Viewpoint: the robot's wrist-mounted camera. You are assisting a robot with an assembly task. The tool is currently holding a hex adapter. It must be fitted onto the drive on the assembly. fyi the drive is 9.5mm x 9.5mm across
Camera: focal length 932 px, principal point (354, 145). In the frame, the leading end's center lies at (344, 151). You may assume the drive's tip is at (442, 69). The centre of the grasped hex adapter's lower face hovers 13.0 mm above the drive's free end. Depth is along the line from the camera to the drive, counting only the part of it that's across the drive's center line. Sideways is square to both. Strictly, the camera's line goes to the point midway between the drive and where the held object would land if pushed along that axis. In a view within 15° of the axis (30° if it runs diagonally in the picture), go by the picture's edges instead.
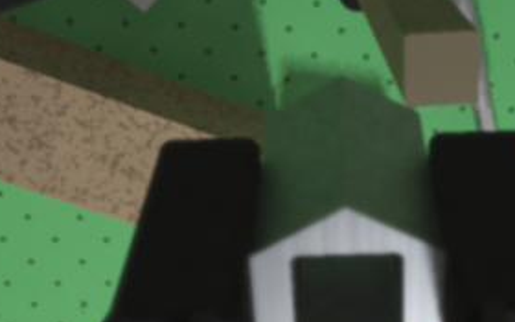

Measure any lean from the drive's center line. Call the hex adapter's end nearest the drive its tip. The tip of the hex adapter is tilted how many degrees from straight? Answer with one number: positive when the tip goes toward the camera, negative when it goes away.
+5°
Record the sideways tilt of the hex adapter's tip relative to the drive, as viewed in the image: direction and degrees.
Right, 7°
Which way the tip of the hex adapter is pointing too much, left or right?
It points too much to the right.
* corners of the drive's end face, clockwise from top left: (404, 34), (480, 30), (478, 103), (404, 107)
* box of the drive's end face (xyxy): [404, 30, 480, 107]
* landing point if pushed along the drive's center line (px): (334, 111)
